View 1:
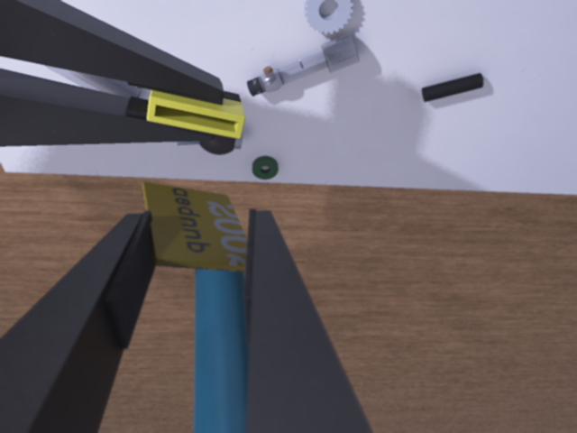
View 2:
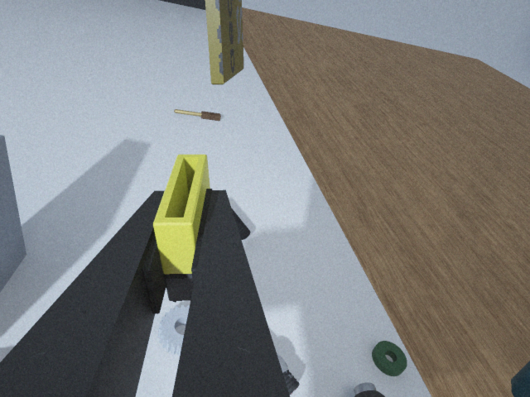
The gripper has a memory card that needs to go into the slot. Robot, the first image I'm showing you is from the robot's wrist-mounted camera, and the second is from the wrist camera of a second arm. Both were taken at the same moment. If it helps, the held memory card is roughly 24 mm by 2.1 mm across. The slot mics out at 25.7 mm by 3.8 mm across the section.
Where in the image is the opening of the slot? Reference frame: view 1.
(197,119)

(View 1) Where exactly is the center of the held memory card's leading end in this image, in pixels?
(186,191)

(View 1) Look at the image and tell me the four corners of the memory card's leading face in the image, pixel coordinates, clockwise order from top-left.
(143,180), (227,194), (225,200), (141,187)

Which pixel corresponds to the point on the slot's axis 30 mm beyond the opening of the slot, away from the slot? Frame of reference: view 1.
(198,163)

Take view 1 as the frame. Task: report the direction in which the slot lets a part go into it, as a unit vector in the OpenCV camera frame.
[-0.18, -0.57, 0.80]

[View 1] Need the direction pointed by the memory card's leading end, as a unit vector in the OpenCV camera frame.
[-0.35, -0.57, 0.74]

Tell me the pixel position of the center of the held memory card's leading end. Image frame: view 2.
(230,75)

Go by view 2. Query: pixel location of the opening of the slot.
(183,183)

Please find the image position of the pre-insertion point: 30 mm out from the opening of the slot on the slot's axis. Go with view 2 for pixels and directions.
(164,46)

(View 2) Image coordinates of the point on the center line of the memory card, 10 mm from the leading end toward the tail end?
(227,17)

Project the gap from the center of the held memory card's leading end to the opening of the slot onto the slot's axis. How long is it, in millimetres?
24.8 mm

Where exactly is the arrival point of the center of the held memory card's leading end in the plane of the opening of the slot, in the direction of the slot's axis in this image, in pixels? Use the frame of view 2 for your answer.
(235,185)

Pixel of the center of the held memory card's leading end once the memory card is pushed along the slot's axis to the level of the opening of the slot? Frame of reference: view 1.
(187,152)

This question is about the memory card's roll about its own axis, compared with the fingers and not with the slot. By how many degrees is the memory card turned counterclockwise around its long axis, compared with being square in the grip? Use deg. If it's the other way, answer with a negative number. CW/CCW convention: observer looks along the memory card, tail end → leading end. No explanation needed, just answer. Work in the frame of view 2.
-23

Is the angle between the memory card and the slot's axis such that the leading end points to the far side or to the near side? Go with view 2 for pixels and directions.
near side

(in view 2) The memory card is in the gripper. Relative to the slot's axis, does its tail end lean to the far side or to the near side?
far side

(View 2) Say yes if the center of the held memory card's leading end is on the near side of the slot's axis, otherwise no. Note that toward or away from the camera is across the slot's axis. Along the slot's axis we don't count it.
yes

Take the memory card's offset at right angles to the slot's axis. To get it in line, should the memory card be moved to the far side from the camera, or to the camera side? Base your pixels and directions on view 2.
To the far side from the camera, 2.8 mm.

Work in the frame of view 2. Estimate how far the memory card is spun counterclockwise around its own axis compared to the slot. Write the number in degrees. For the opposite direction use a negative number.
-6

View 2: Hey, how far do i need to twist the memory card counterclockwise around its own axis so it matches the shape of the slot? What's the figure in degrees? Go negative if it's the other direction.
6

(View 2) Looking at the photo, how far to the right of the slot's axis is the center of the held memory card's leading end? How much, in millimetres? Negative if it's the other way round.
11.6

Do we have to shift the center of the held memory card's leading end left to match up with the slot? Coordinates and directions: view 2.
yes

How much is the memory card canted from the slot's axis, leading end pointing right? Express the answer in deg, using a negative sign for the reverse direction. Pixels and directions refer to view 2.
-1

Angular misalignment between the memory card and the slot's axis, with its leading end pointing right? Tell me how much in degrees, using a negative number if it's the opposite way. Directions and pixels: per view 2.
-1
